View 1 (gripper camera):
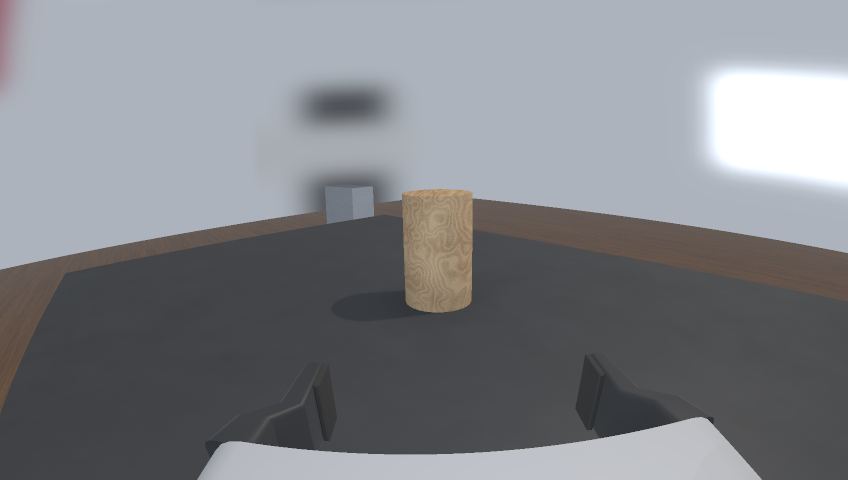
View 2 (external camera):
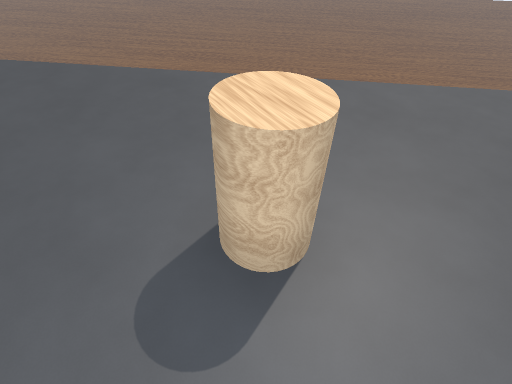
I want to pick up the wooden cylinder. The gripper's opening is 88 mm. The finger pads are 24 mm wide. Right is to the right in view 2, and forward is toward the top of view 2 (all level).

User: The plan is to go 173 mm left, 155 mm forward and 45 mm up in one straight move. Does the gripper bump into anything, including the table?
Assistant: Yes.
